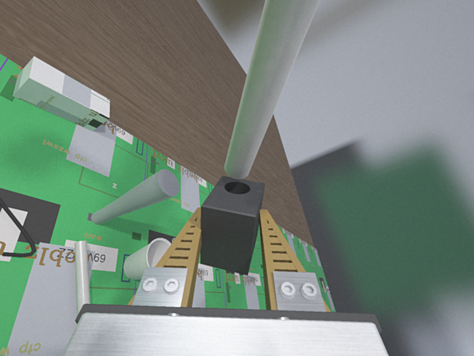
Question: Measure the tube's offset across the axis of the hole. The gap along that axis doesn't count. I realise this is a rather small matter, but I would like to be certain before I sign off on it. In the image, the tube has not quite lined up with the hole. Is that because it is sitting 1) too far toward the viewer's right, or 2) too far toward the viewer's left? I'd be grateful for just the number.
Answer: 2
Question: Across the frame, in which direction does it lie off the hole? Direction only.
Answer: left
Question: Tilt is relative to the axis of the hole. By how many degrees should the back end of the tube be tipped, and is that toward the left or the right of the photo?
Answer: 8°, toward the left.
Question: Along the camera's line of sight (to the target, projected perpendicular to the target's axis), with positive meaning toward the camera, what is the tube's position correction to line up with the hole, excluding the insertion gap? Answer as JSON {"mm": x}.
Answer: {"mm": 4.2}
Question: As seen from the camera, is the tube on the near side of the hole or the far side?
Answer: far
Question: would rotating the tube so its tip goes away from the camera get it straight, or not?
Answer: no
